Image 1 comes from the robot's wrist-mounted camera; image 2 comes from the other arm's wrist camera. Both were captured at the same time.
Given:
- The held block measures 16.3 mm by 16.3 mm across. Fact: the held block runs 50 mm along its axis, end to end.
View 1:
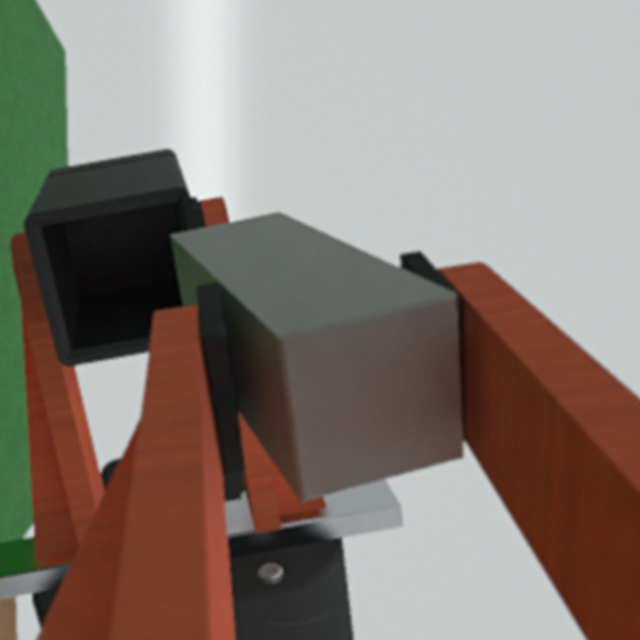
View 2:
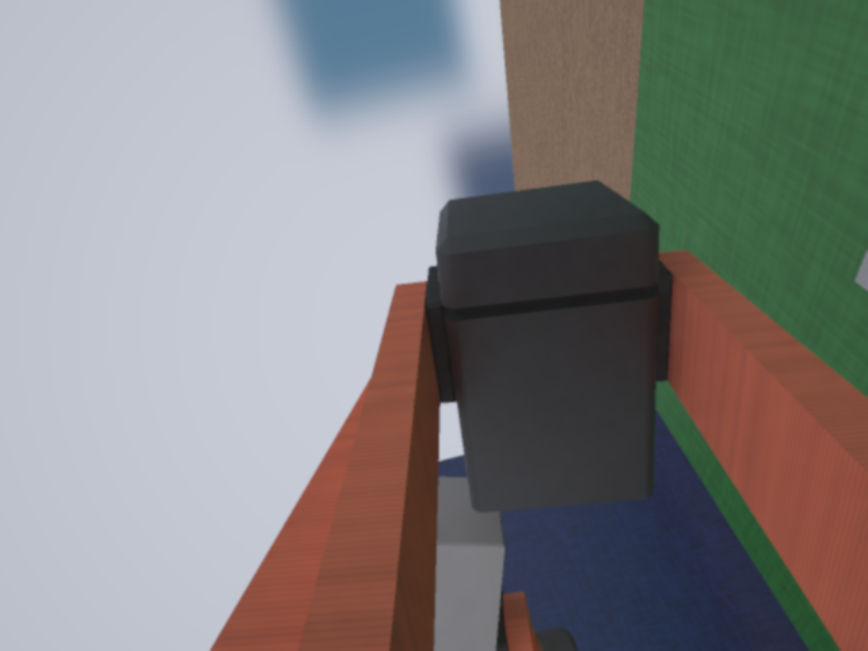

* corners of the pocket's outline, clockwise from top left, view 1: (39, 227), (176, 202), (198, 330), (70, 353)
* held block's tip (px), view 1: (233, 276)
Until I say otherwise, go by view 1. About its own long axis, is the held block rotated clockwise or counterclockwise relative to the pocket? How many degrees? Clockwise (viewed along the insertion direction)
0 degrees
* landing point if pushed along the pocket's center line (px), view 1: (224, 255)
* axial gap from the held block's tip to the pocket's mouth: 1.13 cm
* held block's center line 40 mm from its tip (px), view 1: (336, 366)
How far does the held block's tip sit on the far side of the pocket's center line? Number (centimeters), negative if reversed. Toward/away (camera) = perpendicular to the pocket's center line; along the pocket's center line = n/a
-0.11
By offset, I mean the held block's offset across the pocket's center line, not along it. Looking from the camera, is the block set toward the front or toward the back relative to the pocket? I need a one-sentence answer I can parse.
It is set toward the front.
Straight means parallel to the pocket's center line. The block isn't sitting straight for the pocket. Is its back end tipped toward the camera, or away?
Toward
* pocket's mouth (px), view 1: (121, 280)
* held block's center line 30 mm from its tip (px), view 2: (451, 618)
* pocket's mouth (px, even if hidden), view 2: (548, 450)
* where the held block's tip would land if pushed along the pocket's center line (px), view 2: (446, 455)
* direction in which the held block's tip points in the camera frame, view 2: [0.01, -0.89, -0.45]
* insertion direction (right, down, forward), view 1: [-0.07, -0.40, 0.91]
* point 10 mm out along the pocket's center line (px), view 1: (121, 301)
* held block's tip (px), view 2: (455, 507)
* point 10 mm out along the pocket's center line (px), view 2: (552, 497)
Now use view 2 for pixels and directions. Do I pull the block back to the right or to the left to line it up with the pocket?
right
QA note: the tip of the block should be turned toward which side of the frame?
Left
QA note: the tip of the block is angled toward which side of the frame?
Right
